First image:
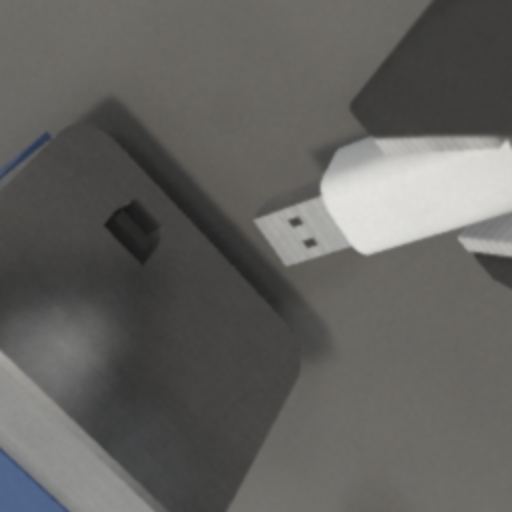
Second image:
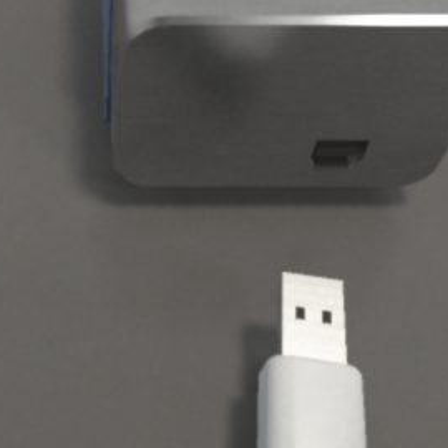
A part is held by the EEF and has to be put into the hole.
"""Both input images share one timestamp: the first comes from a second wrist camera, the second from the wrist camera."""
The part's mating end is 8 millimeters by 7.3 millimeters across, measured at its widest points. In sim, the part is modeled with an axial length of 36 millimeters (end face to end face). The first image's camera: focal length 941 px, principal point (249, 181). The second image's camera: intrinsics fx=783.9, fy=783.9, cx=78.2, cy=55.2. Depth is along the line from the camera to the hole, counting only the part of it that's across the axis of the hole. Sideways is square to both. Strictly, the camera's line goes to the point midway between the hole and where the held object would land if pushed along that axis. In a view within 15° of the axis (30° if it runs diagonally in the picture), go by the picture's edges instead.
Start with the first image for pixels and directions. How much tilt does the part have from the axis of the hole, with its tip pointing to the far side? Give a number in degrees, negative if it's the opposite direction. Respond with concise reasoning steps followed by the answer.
If it were straight, the part would be seen about 45° from end-on
It's seen about 55° from end-on
Its tail end leans 55 - 45 = 10° to the far side, so its tip points to the near side
So: -10
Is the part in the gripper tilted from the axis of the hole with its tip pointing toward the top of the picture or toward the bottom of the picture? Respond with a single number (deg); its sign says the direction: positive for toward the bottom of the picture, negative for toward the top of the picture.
-6
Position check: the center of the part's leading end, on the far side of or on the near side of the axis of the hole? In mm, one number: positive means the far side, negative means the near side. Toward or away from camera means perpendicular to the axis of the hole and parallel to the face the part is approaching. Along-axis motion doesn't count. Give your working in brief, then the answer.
The first image: tip at (277, 227), hole at (136, 228)
The second image: tip at (306, 284), hole at (337, 155)
Let g be the gap along the axis, d the offset away from the first image's camera, and s the offset downward in the first image
s ≈ 9.1 mm
In the first image it looks 16.3 mm out along the axis: 0.61 g + 0.79 d - 0.04 s = 16.3
In the second image it looks -9.0 mm across the axis (right is positive): -0.68 d - 0.74 s = -9.0
Solving: g = 23.0 mm, d = 3.3 mm
So: 3.3
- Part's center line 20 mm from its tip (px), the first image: (405, 183)
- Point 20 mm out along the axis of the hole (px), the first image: (216, 182)
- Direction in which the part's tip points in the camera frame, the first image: [-0.76, 0.29, 0.58]
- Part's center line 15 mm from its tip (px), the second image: (308, 395)
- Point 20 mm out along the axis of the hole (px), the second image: (370, 266)
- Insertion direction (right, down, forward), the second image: [0.00, -0.71, 0.71]
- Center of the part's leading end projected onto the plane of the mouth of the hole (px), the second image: (277, 155)
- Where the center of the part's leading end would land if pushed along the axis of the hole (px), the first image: (180, 274)
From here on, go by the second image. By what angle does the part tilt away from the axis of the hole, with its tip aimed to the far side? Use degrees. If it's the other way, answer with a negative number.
-3
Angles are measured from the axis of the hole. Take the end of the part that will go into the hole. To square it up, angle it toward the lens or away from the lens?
Away from the lens
